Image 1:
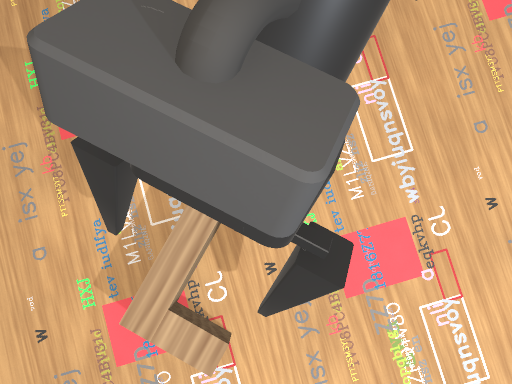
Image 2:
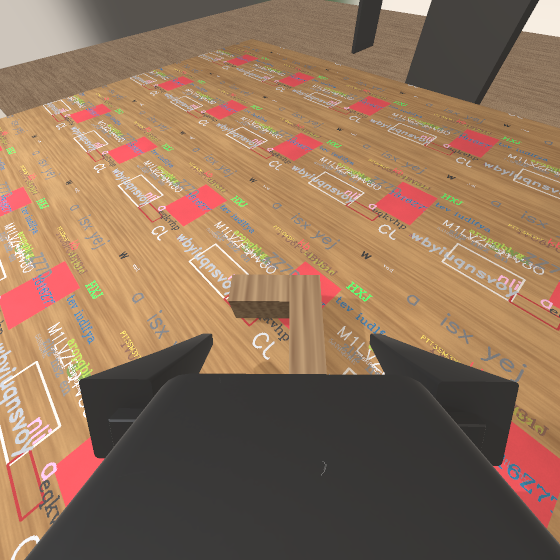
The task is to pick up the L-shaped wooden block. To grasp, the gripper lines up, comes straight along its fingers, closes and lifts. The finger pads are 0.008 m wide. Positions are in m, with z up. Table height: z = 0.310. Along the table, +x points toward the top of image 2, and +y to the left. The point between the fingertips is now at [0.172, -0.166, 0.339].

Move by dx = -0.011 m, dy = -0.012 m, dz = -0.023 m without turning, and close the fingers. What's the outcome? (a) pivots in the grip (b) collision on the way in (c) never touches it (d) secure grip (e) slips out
d

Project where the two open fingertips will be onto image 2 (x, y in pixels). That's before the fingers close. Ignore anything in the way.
[237, 367] and [381, 367]

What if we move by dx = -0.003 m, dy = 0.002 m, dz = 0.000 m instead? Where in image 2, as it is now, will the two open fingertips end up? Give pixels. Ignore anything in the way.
[208, 343] and [366, 344]

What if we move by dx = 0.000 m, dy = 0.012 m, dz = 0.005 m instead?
[189, 336] and [350, 336]
